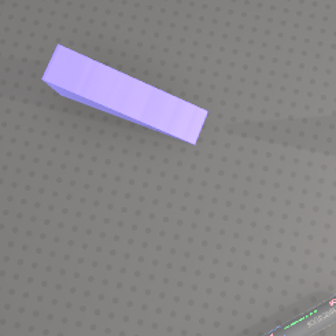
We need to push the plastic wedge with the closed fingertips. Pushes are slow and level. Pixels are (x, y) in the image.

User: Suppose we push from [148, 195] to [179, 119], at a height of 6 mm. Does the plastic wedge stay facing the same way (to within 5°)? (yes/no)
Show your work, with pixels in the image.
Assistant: In the image, it goes mostly up.
The center of mass is at [110, 91]. Projected to the push's height, it's at [113, 94].
The push's line passes right of the center of mass.
Pushing up, right of the center of mass, turns it counterclockwise.
Answer: no
